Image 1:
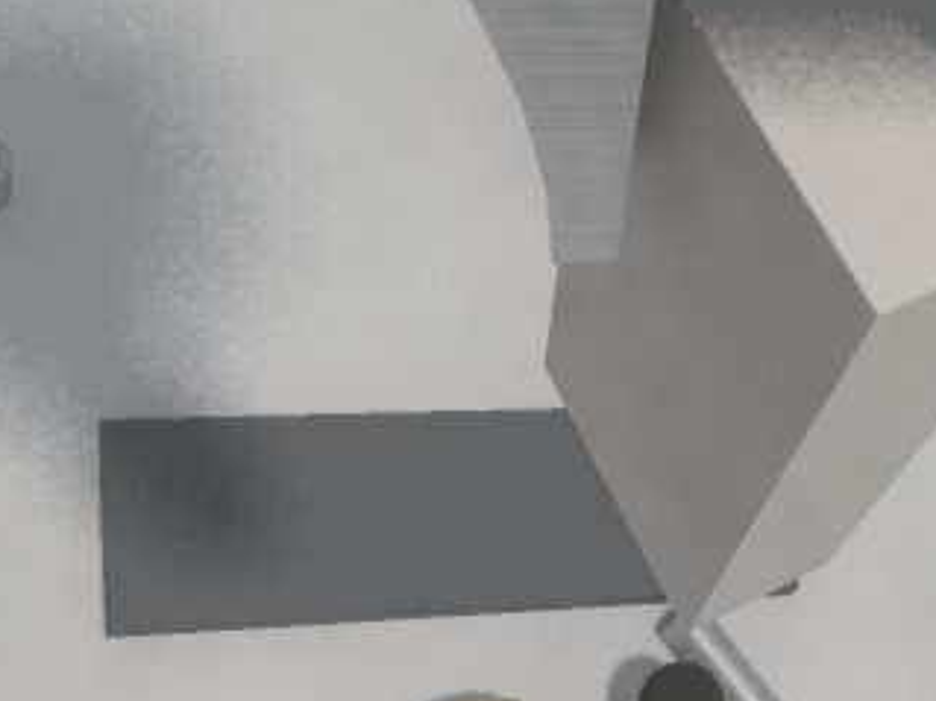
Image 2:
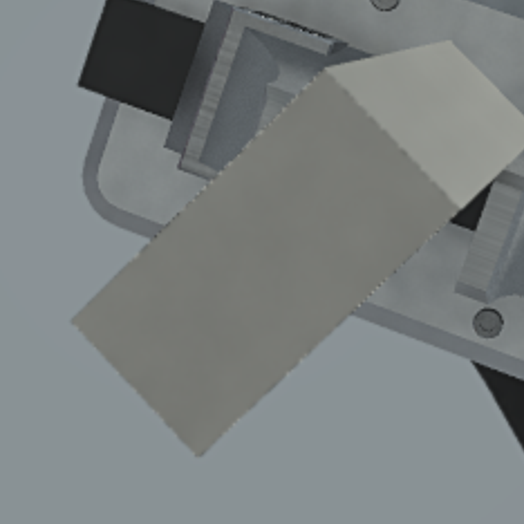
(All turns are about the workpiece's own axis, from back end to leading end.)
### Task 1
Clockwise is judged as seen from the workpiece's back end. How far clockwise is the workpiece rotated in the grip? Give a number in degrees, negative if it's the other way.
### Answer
-26
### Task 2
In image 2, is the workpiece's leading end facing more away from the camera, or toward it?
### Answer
Toward
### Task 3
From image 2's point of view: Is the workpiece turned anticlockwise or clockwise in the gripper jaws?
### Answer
Clockwise
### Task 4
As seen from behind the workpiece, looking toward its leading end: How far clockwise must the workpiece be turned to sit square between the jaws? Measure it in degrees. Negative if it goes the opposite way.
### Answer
+26
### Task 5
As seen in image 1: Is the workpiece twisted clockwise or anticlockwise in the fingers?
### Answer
Anticlockwise
